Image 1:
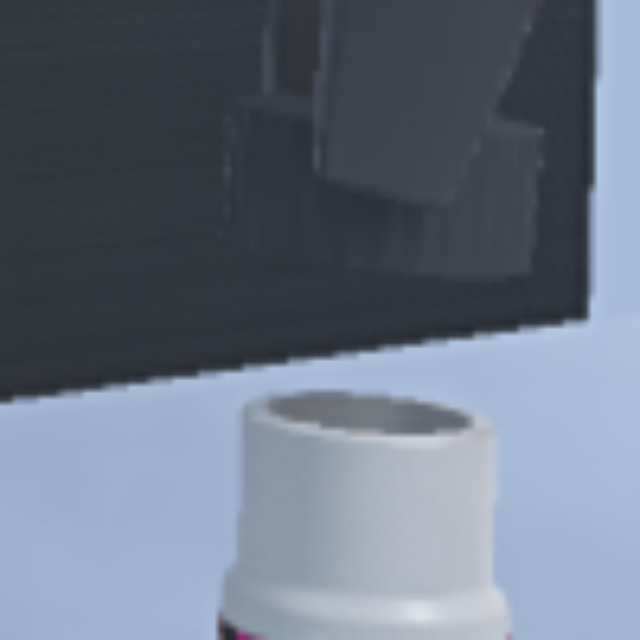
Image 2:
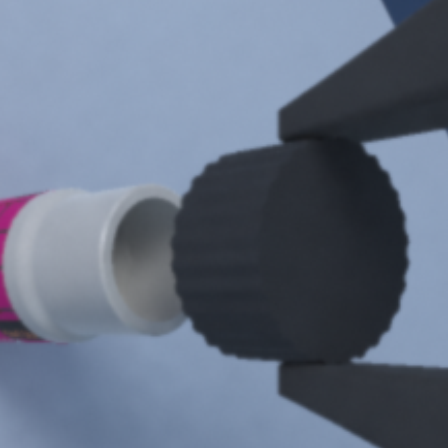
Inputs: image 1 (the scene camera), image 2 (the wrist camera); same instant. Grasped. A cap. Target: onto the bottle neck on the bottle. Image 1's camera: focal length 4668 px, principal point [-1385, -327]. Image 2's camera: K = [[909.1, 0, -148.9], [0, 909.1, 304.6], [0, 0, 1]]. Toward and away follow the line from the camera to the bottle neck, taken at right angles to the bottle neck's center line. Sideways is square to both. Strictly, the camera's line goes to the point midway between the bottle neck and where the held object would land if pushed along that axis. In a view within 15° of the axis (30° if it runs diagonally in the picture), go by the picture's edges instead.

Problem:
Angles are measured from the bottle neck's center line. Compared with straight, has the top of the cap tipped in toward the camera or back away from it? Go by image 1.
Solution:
It has tipped 2 degrees back away from the camera.

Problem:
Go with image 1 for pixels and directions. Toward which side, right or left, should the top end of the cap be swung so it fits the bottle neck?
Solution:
left
